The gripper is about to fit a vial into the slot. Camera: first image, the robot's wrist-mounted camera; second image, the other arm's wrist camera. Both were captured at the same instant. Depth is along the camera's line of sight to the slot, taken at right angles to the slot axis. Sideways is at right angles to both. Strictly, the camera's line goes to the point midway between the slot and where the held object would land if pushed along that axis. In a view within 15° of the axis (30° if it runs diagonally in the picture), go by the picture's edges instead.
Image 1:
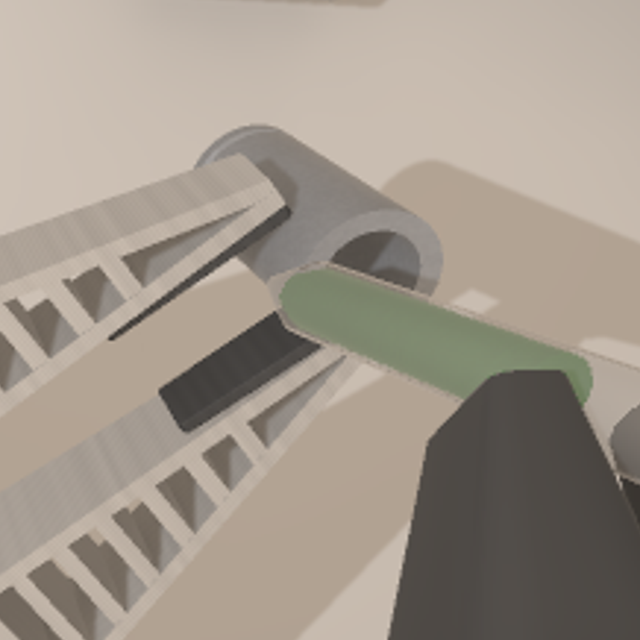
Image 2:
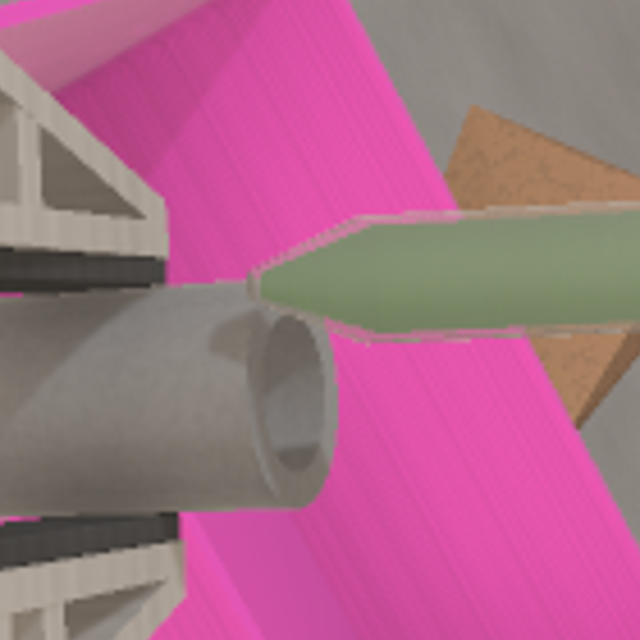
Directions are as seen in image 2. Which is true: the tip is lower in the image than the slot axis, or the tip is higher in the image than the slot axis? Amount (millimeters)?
7.3 mm higher
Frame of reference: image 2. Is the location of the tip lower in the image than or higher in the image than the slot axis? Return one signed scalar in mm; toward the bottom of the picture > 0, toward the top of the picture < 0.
-7.3
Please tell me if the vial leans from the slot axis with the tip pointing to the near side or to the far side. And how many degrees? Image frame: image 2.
12° to the near side
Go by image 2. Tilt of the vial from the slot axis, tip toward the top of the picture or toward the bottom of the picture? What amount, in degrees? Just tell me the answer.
1° up
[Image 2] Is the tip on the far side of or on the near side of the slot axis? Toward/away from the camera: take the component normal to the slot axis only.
Near side
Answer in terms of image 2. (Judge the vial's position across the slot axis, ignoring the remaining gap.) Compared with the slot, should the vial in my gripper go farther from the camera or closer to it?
It should go farther from the camera.
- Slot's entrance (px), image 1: [370, 277]
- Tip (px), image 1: [275, 283]
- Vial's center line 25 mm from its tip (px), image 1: [418, 339]
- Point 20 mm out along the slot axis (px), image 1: [457, 344]
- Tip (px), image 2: [250, 285]
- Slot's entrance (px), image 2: [294, 393]
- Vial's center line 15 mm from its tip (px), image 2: [479, 274]
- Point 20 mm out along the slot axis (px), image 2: [575, 378]
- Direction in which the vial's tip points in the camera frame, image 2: [-0.98, 0.04, 0.18]
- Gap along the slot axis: 0.9 mm
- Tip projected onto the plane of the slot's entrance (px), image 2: [238, 286]
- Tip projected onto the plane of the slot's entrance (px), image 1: [272, 281]
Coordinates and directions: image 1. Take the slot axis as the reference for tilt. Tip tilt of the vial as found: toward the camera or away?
As found, the tip is tilted 3° toward the camera.
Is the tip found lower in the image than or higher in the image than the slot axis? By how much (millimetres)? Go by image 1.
6.9 mm lower
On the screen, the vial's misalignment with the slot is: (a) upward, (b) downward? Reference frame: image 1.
(b) downward
